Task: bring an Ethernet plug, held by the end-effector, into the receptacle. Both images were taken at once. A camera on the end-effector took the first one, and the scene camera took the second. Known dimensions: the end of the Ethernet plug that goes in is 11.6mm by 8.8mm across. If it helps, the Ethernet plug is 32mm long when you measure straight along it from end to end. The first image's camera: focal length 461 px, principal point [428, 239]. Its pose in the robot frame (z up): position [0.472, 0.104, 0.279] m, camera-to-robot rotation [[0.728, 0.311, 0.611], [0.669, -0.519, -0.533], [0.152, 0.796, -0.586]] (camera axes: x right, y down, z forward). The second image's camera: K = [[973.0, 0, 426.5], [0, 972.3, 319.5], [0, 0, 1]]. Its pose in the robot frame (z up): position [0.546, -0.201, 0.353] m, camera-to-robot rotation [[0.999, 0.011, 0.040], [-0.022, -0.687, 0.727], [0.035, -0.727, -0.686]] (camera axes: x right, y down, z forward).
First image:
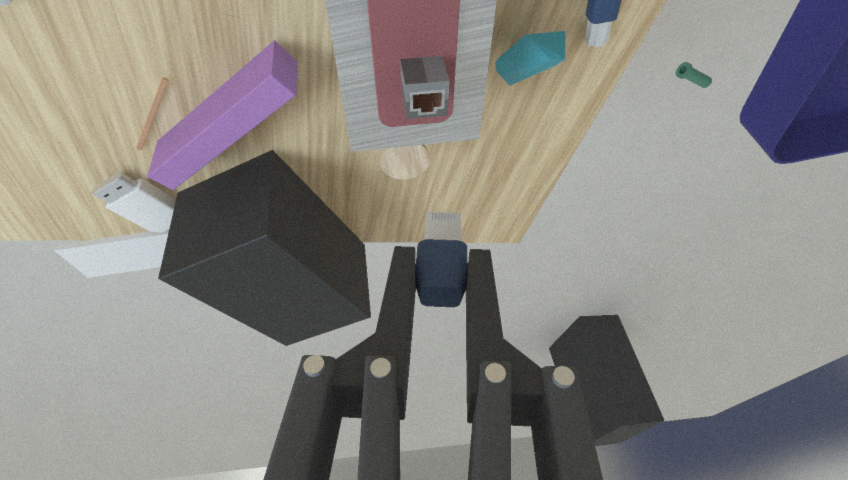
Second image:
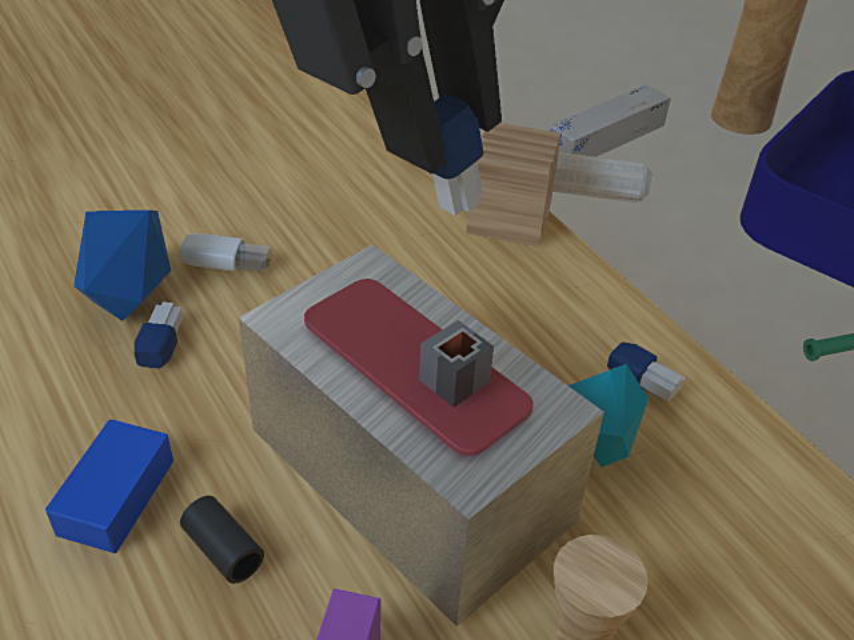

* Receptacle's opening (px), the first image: [427, 100]
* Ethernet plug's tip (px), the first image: [443, 218]
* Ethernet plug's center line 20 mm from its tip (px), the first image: [441, 264]
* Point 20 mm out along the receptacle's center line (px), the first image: [435, 132]
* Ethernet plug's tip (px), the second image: [461, 201]
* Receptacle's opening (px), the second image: [457, 344]
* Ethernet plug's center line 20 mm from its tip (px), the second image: [450, 146]
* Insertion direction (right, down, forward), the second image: [-0.04, 0.73, 0.69]
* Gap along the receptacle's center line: 62.3 mm
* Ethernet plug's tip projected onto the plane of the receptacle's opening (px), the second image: [450, 351]
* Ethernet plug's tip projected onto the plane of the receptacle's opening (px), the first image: [417, 103]

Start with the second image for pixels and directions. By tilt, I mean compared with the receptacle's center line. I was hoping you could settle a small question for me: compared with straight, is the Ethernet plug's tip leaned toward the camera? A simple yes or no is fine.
No

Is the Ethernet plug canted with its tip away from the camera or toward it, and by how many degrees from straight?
Tip away from the camera, 4°

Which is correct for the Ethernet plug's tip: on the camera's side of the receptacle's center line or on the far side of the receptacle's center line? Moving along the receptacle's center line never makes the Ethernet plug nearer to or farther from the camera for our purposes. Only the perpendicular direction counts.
Camera's side

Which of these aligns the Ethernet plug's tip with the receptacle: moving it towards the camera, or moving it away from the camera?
Away

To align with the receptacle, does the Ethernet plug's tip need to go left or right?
Right

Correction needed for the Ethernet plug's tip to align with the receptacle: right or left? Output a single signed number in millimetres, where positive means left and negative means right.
-2.1

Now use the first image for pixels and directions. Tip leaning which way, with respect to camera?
Away from the camera.

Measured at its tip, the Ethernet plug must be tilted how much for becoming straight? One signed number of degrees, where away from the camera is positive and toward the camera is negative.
-8°
